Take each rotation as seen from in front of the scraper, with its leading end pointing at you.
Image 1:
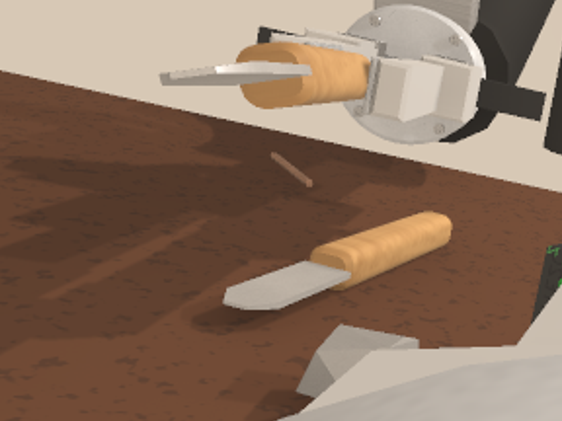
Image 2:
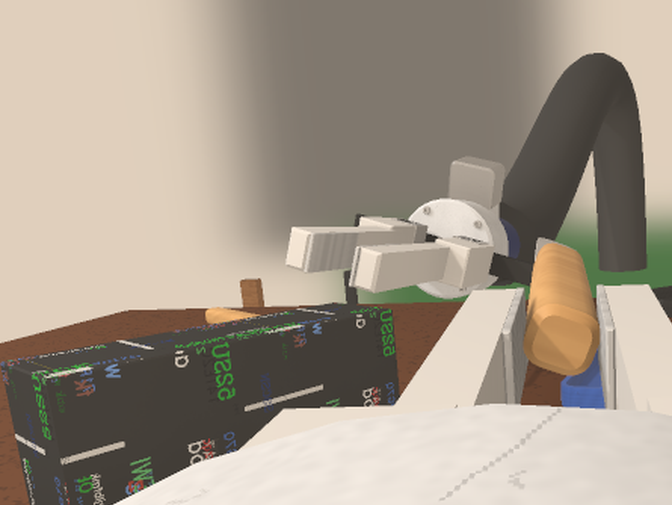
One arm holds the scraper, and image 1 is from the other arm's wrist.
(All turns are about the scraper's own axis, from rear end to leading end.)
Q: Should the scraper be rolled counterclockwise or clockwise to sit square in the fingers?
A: clockwise
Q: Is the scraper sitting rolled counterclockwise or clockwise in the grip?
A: counterclockwise
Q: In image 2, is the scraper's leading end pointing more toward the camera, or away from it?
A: away
